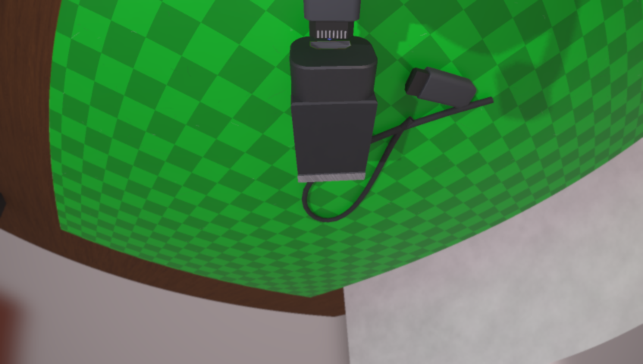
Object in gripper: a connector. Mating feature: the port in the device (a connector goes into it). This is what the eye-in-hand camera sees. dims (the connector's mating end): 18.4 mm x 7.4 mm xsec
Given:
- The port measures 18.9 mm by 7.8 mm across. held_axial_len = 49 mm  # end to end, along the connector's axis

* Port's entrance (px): (330, 44)
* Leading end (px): (331, 35)
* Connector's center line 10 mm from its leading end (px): (331, 14)
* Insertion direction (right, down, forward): [0.00, 0.58, 0.81]
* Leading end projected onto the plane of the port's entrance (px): (330, 55)
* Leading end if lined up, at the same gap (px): (331, 25)
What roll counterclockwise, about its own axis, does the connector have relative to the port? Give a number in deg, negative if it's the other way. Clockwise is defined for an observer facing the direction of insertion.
-3
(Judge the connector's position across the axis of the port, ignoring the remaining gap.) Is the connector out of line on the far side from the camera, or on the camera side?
On the camera side, 11 mm.
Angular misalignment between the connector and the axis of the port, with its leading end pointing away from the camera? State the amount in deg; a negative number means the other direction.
1
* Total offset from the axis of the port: 11 mm
